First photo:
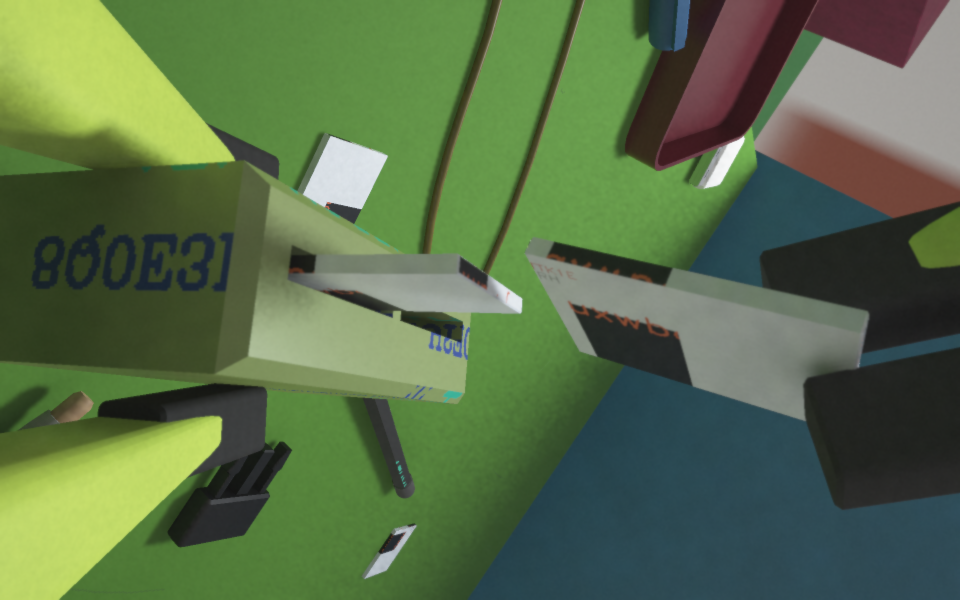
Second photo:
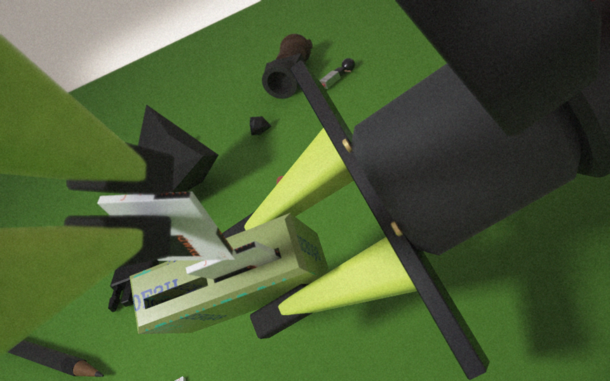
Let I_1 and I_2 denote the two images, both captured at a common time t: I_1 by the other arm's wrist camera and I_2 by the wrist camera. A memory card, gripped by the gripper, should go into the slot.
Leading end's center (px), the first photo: (557, 300)
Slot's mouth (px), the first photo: (435, 321)
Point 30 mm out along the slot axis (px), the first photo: (620, 326)
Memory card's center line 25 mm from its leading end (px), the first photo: (777, 359)
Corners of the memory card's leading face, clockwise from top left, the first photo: (531, 236), (584, 337), (578, 350), (523, 252)
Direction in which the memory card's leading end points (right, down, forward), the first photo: [-0.83, -0.24, 0.51]
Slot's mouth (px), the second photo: (175, 292)
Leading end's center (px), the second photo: (197, 257)
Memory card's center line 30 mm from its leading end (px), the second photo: (147, 201)
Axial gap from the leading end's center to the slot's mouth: 0.0258 m
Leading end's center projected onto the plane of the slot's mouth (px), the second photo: (235, 268)
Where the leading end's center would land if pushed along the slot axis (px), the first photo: (364, 297)
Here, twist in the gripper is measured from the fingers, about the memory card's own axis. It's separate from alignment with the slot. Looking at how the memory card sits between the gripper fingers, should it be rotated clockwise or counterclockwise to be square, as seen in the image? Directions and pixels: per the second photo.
Clockwise
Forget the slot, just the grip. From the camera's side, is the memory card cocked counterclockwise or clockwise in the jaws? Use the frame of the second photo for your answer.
counterclockwise
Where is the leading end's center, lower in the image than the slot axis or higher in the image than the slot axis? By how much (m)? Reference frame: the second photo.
Higher, 0.0121 m
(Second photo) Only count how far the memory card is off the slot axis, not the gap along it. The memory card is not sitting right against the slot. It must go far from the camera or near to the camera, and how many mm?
Far from the camera, by 20.9 mm.
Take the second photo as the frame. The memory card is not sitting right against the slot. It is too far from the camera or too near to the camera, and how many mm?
Too near to the camera, by 20.9 mm.
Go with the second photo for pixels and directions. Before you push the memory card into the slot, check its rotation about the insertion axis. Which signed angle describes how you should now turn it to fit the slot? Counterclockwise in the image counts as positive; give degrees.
+17.8°
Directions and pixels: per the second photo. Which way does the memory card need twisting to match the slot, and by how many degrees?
Counterclockwise, 17.8°
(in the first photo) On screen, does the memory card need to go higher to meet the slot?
No
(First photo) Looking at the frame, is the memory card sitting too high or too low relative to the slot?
Too high
